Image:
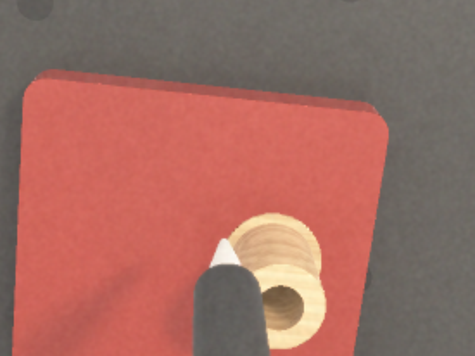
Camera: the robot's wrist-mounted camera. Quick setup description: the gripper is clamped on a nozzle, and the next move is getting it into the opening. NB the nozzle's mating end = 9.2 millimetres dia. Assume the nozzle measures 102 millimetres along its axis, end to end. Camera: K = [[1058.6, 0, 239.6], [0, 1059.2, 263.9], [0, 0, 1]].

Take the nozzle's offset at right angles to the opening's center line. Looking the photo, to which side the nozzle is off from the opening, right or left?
Left
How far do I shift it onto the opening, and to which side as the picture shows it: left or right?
9.5 mm to the right
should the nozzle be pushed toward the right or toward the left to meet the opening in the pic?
toward the right
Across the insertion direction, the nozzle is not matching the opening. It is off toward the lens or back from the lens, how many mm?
Toward the lens, 17.5 mm.
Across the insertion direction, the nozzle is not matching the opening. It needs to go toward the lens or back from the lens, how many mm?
Back from the lens, 17.5 mm.
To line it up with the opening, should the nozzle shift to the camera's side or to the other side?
the other side
